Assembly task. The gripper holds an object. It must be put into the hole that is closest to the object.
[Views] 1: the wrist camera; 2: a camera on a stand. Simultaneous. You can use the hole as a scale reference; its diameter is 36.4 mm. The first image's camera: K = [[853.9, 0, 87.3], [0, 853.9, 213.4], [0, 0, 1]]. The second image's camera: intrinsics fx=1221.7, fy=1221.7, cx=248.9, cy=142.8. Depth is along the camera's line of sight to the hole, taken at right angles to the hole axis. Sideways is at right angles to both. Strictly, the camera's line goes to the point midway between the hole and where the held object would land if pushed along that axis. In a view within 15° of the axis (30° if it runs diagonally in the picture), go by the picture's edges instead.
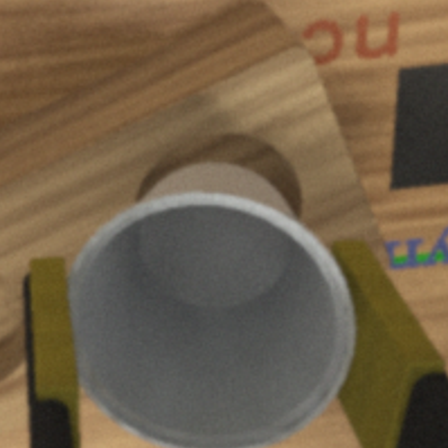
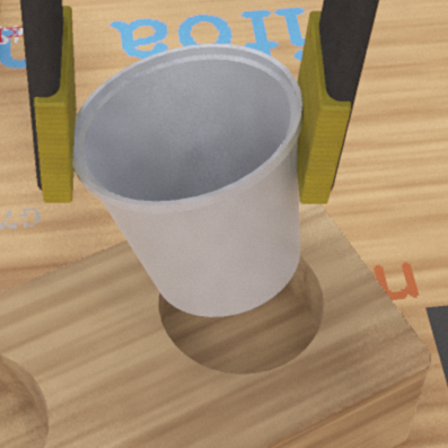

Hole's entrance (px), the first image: (217, 211)
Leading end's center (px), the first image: (213, 238)
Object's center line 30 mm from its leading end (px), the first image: (206, 304)
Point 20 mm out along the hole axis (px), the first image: (236, 260)
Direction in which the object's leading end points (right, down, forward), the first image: [0.18, -0.34, 0.92]
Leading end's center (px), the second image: (226, 258)
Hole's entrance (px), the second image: (241, 300)
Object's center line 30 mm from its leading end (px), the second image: (195, 155)
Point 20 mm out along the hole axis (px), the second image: (244, 248)
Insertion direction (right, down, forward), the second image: [-0.04, 0.65, 0.76]
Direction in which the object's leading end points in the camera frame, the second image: [0.19, 0.73, 0.66]
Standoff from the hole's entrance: 14.3 mm
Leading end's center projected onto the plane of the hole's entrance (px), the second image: (225, 295)
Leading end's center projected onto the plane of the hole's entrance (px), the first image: (202, 205)

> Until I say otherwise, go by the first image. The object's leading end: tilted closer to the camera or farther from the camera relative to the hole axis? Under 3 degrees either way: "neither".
Farther

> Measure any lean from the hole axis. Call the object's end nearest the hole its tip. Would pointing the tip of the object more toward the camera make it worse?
No

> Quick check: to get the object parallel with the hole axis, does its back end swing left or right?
Right

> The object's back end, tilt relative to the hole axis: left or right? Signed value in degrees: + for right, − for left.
-9

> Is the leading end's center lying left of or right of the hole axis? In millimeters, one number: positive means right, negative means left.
-2.7

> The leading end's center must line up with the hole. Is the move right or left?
Right

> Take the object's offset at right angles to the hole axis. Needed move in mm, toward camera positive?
-2.7 mm

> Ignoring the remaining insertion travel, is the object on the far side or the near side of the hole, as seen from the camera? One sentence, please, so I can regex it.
It is on the near side.
